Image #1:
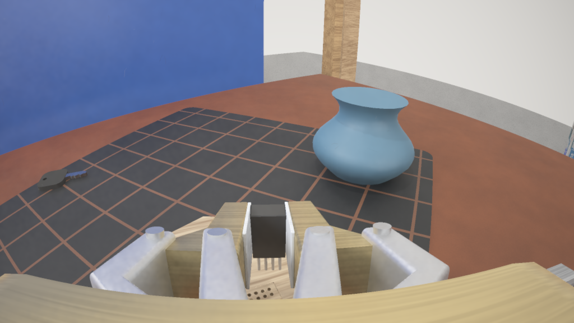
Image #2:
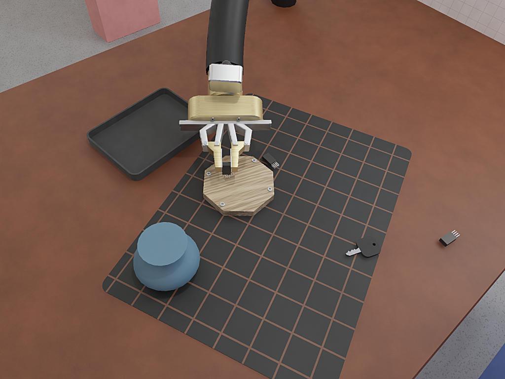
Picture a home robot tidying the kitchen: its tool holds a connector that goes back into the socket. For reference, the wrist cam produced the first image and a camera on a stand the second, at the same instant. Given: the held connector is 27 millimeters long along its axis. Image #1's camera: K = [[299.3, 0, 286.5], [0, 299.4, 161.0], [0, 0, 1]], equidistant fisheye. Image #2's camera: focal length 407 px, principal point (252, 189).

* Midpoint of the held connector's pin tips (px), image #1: (269, 266)
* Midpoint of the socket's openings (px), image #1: (260, 294)
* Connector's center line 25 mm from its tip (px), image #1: (268, 214)
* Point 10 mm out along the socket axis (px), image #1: (259, 277)
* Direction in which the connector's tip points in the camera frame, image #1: [-0.02, 0.88, 0.47]
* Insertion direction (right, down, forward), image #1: [-0.02, 0.88, 0.47]
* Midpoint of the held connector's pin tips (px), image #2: (226, 176)
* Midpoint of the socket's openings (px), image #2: (229, 174)
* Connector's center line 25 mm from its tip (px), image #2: (226, 164)
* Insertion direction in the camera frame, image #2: [-0.05, 0.60, 0.80]
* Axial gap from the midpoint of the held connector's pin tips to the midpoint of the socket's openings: 5.3 mm
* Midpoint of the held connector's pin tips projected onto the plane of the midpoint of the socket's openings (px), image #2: (226, 179)
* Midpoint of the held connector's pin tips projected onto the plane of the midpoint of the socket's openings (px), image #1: (269, 275)
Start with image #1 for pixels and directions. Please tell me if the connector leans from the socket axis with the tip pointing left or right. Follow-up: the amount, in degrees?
0°
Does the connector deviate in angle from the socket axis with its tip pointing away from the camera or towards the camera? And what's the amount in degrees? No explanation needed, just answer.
0°
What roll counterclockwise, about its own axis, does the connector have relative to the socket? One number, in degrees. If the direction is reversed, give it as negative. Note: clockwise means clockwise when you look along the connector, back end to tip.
-20
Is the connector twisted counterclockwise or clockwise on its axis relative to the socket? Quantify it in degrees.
Clockwise, 20°
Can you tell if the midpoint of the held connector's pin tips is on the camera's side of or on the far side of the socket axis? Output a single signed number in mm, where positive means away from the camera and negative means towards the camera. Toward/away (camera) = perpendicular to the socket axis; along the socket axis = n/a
8.8
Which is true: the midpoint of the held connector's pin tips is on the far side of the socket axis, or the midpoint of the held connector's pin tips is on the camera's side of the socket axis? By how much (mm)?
Far side, 8.8 mm
